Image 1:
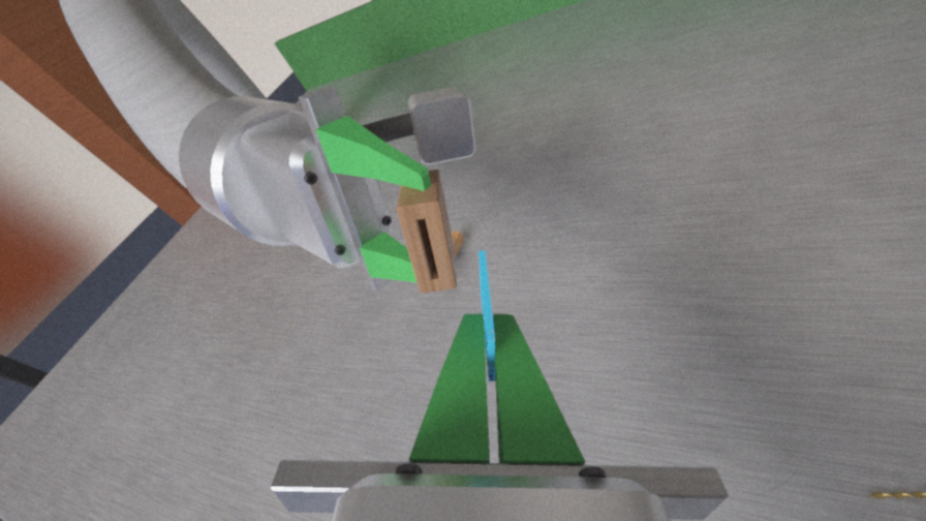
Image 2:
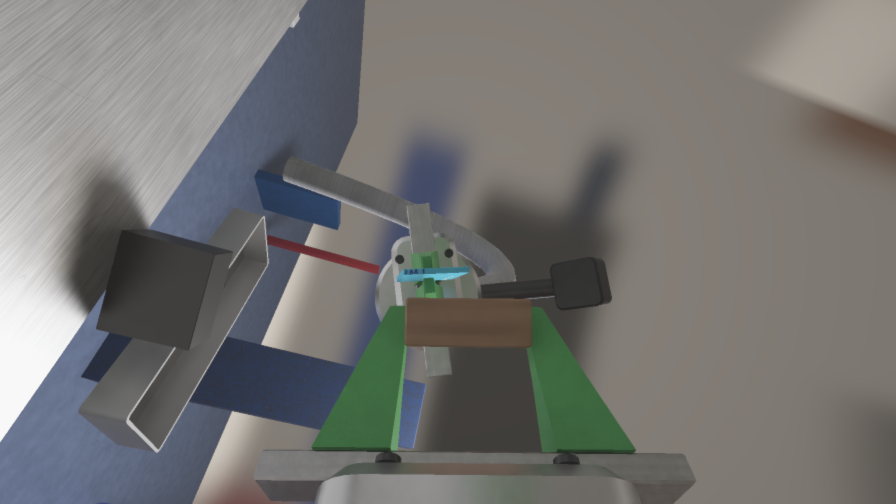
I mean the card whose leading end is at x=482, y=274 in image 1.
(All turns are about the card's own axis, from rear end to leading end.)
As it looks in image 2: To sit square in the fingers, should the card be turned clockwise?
no
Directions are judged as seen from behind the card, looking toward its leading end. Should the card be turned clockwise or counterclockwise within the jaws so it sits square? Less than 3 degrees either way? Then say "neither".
clockwise
